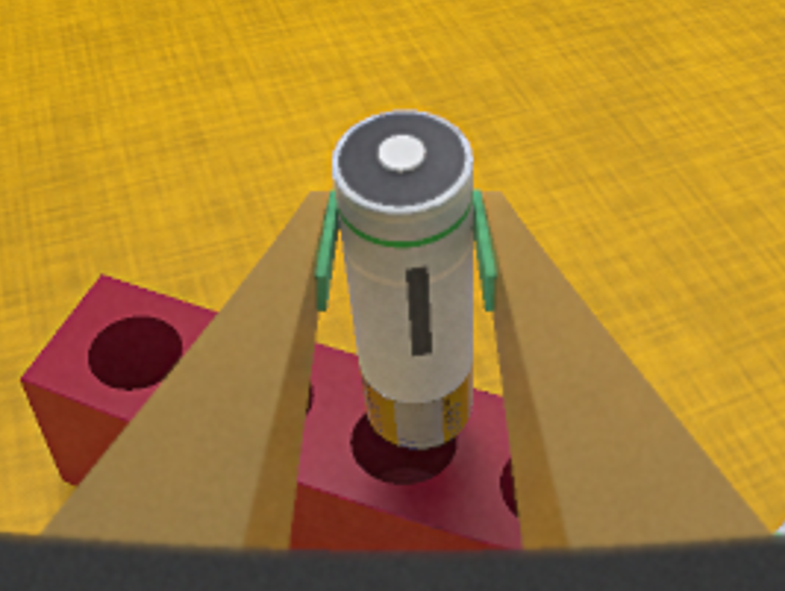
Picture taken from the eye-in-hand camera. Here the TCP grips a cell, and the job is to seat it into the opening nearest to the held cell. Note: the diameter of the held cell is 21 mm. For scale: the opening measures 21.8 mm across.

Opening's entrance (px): [403, 440]
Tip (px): [419, 402]
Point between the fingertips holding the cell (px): [405, 205]
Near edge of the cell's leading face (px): [420, 449]
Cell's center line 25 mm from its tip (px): [414, 330]
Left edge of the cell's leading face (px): [365, 404]
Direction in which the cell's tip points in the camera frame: [0.05, 0.73, 0.68]
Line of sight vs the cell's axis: 31°
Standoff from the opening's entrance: 12.8 mm
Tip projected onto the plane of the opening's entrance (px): [419, 440]
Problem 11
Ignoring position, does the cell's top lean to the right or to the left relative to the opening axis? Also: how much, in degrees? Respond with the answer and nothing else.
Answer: 2° left
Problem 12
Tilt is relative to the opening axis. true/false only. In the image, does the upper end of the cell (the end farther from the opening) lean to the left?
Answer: true
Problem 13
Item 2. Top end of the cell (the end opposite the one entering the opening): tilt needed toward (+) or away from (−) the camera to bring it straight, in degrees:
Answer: -6°
